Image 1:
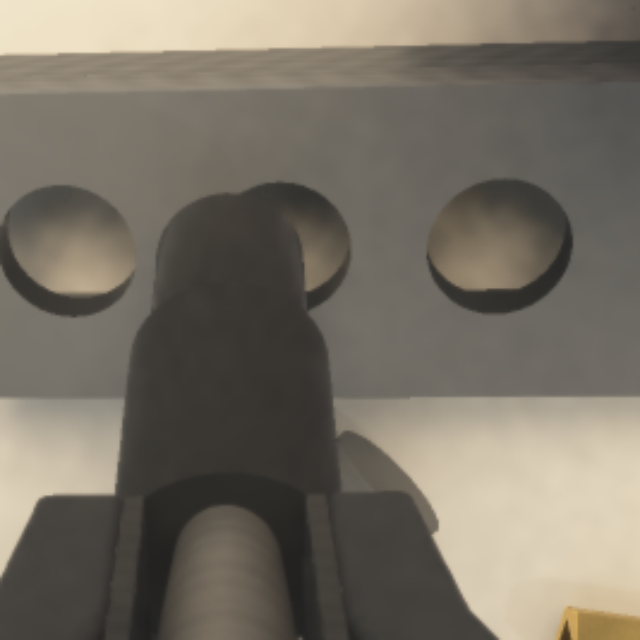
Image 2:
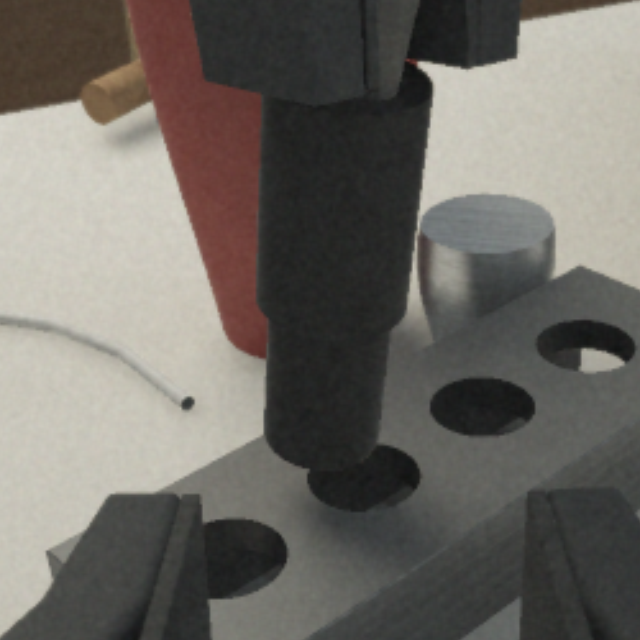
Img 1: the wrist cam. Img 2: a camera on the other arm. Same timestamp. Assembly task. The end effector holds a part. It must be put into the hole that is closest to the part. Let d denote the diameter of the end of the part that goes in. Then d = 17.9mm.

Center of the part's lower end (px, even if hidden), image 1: [229, 256]
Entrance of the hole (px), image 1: [280, 250]
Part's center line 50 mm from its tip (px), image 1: [228, 518]
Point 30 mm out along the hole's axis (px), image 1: [269, 356]
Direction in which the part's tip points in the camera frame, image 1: [0.00, -0.62, 0.78]
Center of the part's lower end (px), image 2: [321, 436]
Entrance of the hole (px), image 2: [363, 476]
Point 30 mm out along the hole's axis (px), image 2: [356, 313]
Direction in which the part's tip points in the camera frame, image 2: [-0.09, 0.76, 0.64]
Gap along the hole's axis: 9 mm
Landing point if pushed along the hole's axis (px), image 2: [324, 483]
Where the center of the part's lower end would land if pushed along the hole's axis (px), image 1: [235, 228]
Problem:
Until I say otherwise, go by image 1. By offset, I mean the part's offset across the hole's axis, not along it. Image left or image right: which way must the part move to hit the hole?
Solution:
Image right
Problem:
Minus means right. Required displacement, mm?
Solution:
-6 mm
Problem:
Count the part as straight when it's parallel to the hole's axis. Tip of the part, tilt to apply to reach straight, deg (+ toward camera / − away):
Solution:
-6°
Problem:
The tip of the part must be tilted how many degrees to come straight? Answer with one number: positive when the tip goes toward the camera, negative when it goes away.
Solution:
-6°
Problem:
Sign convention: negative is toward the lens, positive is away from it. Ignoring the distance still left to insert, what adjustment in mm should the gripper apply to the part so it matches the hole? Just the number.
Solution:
2
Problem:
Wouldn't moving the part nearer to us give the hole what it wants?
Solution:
No
